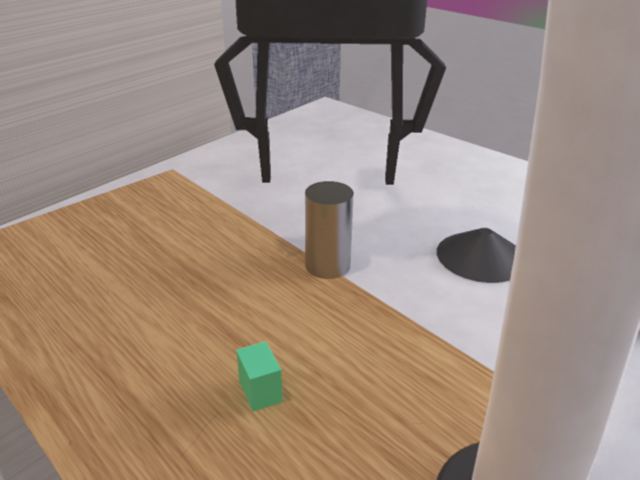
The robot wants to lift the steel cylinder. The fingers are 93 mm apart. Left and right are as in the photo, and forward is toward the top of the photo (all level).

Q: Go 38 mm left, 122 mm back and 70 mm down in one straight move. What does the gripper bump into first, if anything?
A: Nothing
